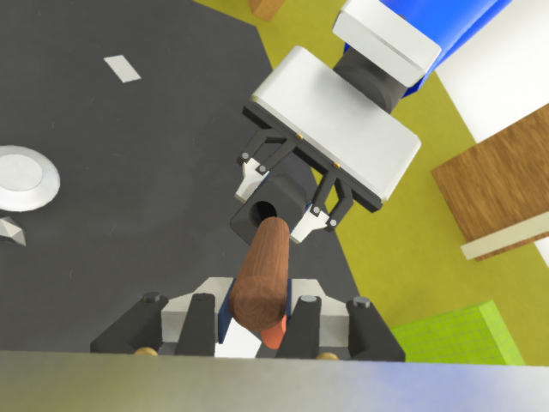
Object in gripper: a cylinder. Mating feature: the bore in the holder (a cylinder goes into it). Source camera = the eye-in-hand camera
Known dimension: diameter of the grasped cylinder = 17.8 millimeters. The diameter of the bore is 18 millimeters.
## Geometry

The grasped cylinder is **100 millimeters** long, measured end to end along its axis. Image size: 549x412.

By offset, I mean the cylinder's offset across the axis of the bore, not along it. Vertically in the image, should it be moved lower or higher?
Higher

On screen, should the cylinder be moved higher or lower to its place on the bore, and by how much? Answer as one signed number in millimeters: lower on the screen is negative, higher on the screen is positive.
+5.6 mm

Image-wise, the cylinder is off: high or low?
Low

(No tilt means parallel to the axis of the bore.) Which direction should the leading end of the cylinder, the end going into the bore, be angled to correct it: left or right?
right

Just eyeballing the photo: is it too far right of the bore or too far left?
It's too far right.

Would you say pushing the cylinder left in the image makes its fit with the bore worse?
No
